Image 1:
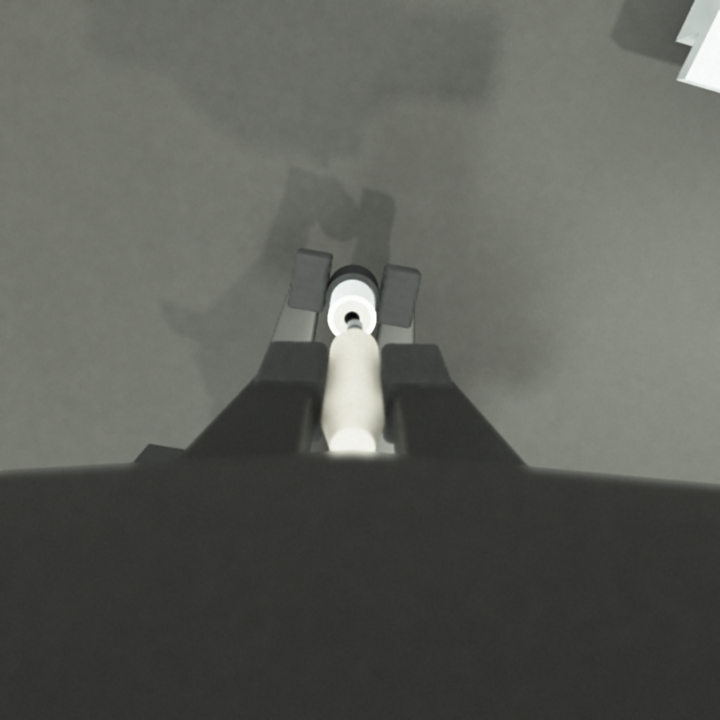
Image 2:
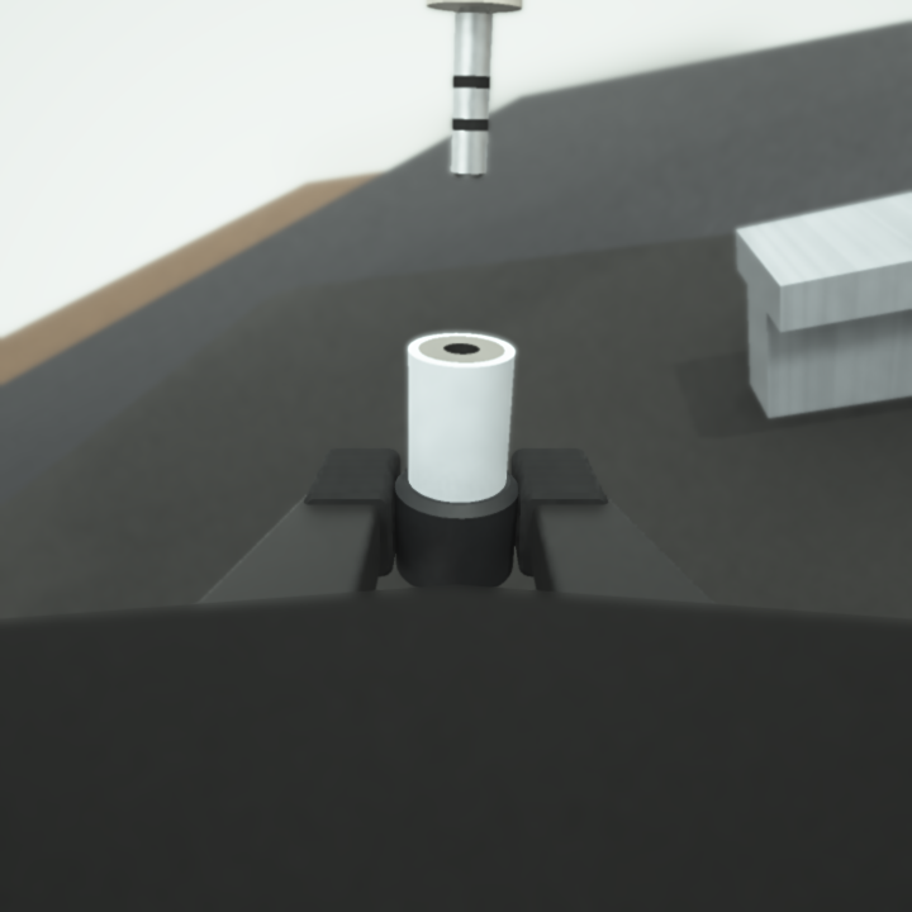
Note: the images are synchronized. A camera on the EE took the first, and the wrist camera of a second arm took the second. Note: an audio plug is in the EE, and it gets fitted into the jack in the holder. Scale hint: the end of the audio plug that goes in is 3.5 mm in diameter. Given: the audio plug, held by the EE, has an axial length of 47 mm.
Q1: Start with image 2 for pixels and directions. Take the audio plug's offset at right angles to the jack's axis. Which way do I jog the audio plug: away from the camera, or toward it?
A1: toward

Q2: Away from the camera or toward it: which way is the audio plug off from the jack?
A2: away
